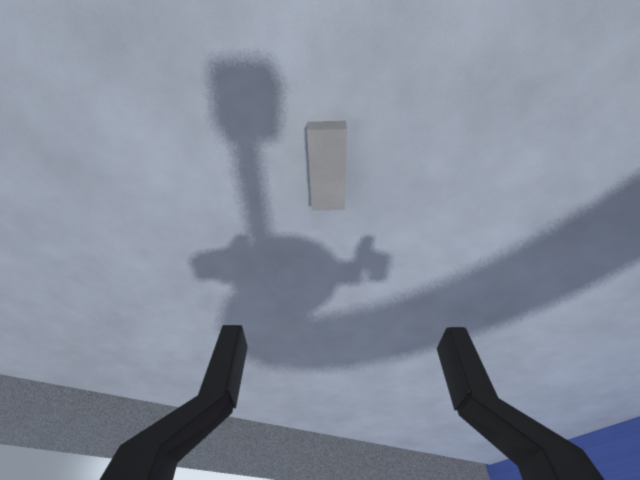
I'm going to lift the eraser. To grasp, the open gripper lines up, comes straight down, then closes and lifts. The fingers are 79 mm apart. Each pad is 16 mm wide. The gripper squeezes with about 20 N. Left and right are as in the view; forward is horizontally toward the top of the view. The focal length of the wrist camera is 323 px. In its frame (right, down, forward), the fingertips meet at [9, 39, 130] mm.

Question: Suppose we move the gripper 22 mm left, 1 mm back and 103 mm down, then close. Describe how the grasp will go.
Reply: It's held firmly, and lifts cleanly.

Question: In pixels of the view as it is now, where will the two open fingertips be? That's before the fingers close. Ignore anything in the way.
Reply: [240, 195] and [363, 196]

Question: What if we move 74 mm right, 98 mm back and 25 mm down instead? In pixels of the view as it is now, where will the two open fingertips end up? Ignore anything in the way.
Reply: [387, 384] and [506, 385]

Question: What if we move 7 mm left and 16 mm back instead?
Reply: [235, 356] and [416, 358]
